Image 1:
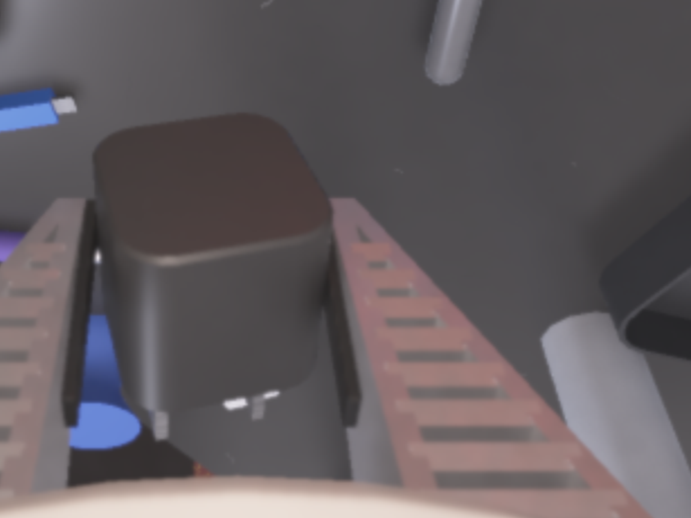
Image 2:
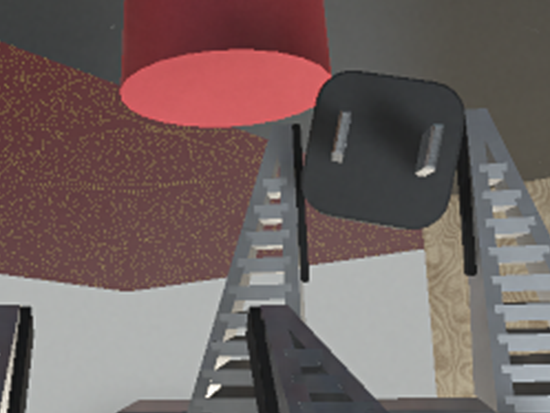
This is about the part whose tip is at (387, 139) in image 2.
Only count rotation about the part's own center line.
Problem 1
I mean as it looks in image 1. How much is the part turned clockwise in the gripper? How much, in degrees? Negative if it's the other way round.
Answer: -14
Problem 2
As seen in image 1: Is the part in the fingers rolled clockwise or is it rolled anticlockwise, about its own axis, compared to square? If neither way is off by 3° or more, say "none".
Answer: Anticlockwise
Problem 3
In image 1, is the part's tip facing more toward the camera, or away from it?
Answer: Away
